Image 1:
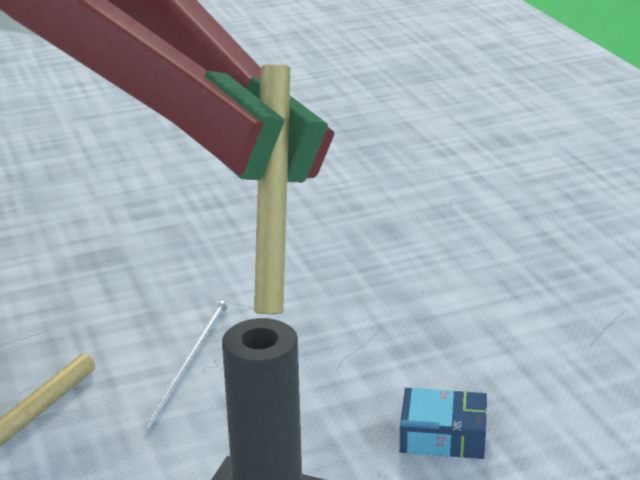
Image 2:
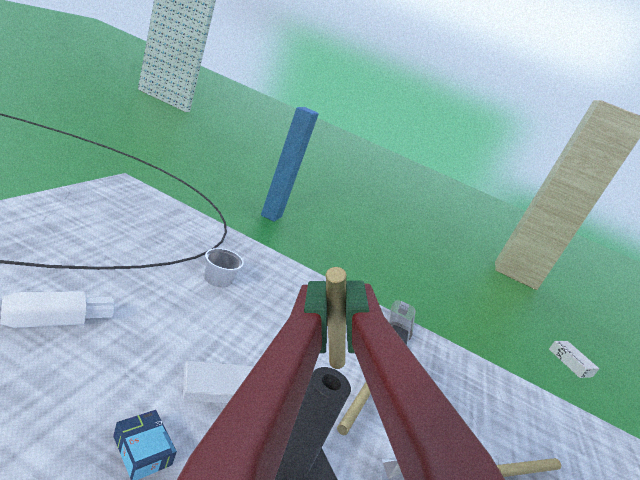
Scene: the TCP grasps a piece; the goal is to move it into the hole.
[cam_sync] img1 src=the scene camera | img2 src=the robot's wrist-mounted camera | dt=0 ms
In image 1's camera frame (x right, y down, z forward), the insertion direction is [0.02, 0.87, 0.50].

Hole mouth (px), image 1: (259, 338)
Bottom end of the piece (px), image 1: (268, 313)
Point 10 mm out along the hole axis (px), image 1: (257, 303)
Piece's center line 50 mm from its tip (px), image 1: (274, 100)
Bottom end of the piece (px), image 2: (337, 362)
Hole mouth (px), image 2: (331, 382)
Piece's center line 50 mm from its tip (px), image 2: (336, 289)
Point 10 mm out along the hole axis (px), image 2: (340, 365)
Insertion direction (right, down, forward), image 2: [-0.35, 0.85, 0.40]
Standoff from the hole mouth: 8.6 mm
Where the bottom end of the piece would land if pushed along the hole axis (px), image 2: (330, 376)
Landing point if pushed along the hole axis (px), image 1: (269, 343)
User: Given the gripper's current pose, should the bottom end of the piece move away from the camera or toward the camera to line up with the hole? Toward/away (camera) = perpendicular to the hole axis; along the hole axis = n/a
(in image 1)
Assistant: Away
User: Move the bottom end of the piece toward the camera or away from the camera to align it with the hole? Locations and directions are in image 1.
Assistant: Away
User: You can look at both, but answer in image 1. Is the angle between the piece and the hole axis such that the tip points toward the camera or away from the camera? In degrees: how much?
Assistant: Toward, 28.9°
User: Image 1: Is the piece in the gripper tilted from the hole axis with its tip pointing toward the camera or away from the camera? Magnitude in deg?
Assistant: Toward, 28.9°
